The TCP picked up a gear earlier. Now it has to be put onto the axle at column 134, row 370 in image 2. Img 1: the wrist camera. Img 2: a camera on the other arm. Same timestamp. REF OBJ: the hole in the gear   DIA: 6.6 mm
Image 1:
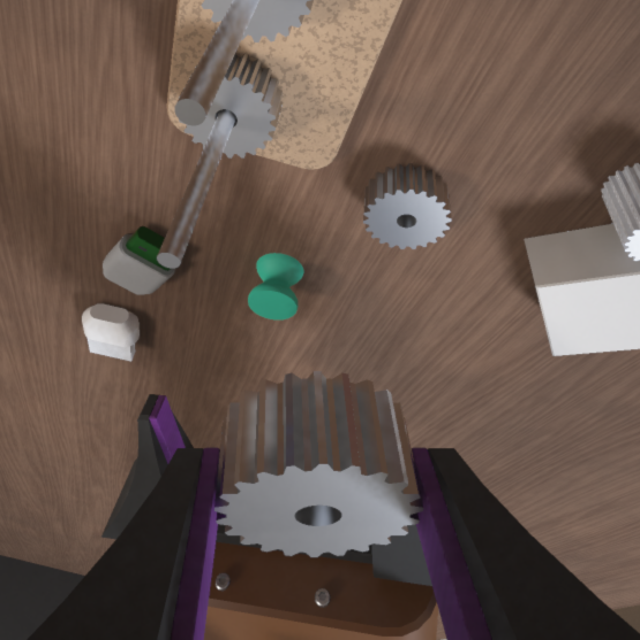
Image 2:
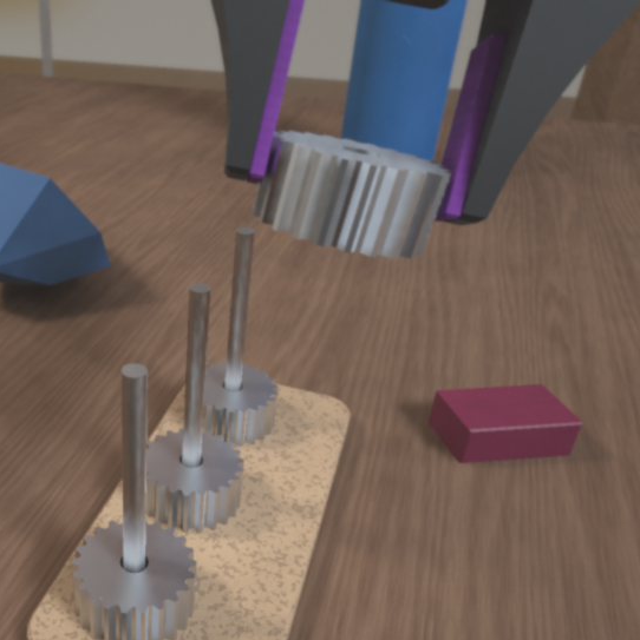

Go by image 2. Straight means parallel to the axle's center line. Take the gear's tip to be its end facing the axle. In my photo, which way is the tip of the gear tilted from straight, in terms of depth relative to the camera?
Toward the camera
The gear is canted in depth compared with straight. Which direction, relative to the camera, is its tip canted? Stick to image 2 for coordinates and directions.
Toward the camera
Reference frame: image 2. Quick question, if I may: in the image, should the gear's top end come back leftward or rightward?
It should come back 9° leftward.
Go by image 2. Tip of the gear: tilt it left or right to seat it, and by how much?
Right by 9°
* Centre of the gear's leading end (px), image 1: (313, 425)
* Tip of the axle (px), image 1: (168, 260)
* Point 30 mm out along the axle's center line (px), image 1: (113, 395)
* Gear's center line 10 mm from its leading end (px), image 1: (316, 491)
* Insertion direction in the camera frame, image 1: [0.16, -0.68, 0.72]
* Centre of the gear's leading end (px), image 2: (336, 229)
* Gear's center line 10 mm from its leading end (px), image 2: (353, 170)
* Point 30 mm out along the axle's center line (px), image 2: (134, 225)
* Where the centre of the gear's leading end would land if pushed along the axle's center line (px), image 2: (313, 380)
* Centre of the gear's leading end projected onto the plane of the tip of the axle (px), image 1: (330, 274)
